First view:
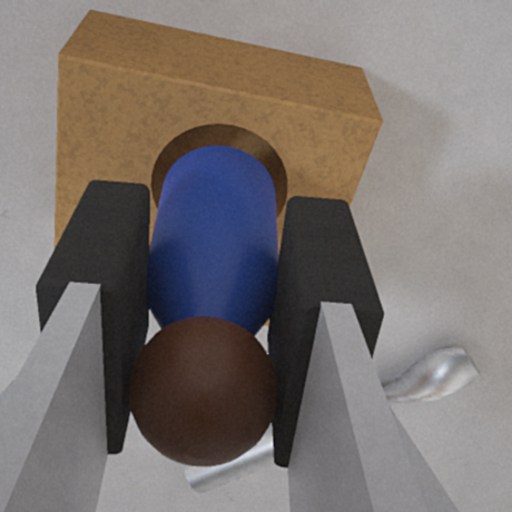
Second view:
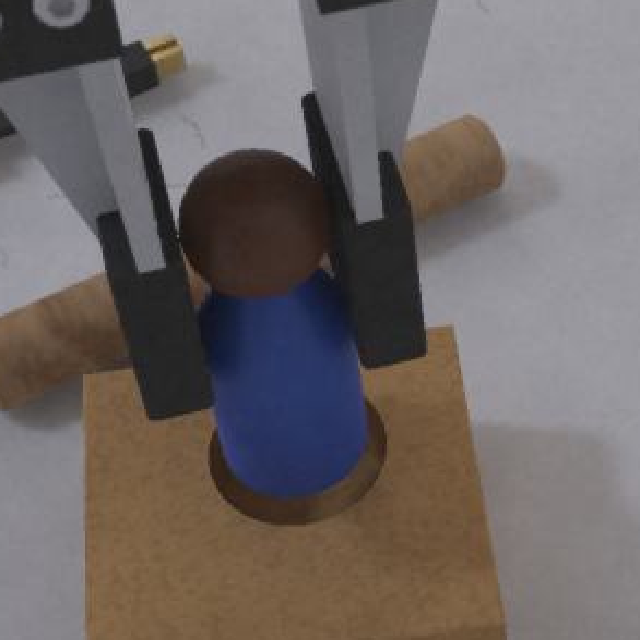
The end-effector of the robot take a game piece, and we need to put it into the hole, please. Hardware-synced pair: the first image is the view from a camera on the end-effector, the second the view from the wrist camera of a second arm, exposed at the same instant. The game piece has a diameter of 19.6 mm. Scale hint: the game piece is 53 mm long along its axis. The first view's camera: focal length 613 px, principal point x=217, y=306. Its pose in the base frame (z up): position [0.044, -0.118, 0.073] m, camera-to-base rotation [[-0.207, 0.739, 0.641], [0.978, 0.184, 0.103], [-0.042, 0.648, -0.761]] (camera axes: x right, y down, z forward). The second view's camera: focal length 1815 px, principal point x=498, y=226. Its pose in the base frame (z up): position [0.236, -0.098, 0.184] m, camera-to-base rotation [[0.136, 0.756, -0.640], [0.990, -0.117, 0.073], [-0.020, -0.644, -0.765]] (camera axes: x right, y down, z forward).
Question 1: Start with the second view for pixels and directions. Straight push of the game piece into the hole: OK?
Yes. It's lined up and straight, so push it straight in.
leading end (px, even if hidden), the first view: x=218, y=196
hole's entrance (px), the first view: x=219, y=188
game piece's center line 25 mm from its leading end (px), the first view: x=211, y=286
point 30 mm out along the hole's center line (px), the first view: x=210, y=296
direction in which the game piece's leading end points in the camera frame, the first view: [0.04, -0.65, 0.76]
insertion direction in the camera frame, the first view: [0.04, -0.65, 0.76]
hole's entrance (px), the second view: x=297, y=448
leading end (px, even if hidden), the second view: x=295, y=437
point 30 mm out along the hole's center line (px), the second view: x=272, y=314
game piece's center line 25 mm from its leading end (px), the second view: x=274, y=325
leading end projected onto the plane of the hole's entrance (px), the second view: x=297, y=448
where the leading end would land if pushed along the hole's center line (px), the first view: x=219, y=188

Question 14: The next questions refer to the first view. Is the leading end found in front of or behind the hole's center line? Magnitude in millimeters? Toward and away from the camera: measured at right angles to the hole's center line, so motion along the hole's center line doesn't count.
0.0 mm
